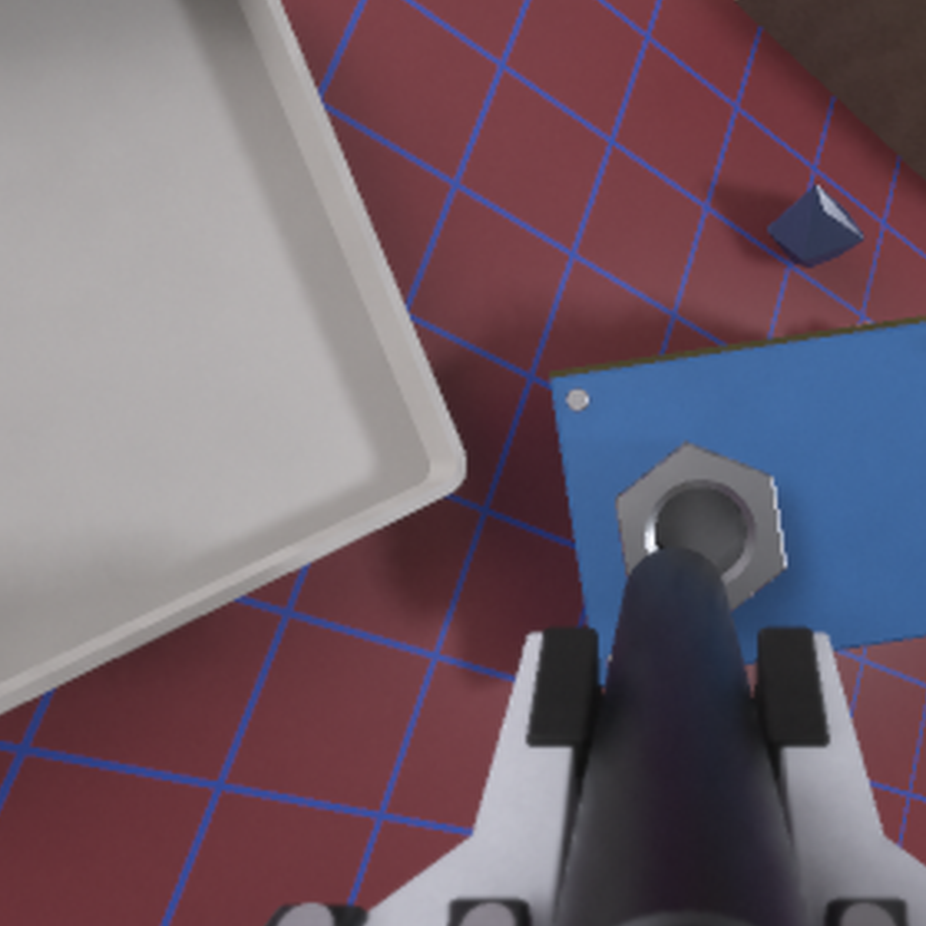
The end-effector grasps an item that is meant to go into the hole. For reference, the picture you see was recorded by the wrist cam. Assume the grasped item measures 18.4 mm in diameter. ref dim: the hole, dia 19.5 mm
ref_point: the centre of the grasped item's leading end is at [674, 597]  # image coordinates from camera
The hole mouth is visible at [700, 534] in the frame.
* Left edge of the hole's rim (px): [654, 535]
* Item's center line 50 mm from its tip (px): [676, 687]
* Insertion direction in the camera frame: [-0.02, -0.02, 1.00]
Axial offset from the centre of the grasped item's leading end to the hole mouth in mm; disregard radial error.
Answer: Hard to tell when looking along the axis: about 22 to 43 mm. A side view would help.
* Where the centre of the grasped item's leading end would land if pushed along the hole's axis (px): [672, 570]
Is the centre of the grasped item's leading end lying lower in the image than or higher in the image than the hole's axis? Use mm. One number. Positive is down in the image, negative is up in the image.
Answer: +7
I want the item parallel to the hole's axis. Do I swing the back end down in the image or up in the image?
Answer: Up
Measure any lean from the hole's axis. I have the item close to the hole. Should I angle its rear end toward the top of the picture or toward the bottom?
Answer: Top
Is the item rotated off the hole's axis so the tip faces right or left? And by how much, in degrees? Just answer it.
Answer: Right, 1 degree
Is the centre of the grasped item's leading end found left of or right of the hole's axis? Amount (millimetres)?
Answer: Left, 6 mm
